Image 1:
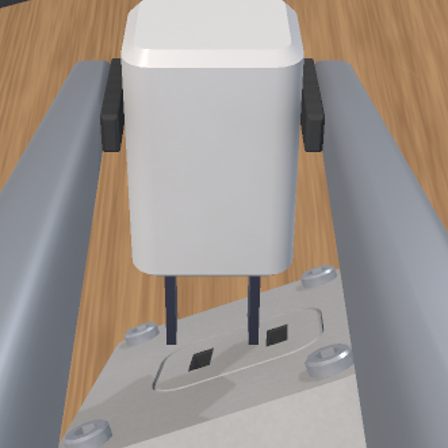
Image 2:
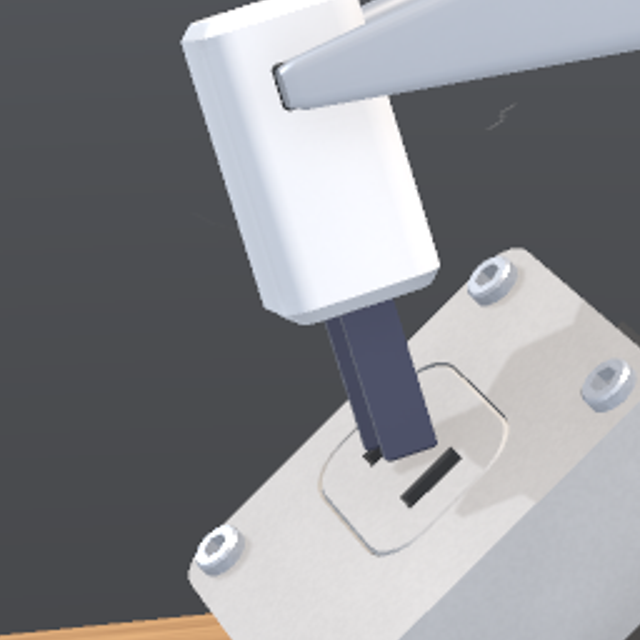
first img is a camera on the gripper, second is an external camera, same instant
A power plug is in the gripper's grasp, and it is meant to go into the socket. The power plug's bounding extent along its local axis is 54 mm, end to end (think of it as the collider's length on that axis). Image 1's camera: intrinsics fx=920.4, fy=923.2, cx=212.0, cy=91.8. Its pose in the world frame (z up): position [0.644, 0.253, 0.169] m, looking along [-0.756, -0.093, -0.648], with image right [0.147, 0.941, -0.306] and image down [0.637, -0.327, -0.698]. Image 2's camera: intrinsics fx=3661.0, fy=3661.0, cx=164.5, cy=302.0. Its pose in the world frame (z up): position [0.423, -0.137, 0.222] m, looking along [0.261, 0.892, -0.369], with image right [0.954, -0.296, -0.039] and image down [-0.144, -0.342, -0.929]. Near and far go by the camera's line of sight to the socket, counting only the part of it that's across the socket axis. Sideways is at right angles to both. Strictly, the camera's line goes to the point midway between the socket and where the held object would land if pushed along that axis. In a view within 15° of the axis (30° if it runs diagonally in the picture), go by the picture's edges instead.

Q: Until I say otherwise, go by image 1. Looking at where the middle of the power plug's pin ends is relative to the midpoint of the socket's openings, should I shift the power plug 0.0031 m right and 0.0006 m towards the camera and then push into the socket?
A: No. Tilt the power plug's back end 14° left and 32° away from the camera, pivoting on its tip. Then make that move, and guide it straight in.
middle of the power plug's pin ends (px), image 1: (212, 331)
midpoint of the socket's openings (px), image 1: (239, 347)
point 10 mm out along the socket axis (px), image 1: (218, 287)
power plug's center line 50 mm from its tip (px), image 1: (212, 49)
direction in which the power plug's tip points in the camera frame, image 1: [0.00, 0.87, 0.50]
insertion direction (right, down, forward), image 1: [0.33, 0.94, 0.01]
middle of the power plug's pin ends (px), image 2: (401, 448)
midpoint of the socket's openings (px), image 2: (411, 457)
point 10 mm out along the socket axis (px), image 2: (358, 405)
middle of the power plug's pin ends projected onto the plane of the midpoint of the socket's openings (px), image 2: (420, 467)
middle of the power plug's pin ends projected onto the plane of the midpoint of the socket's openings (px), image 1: (220, 353)
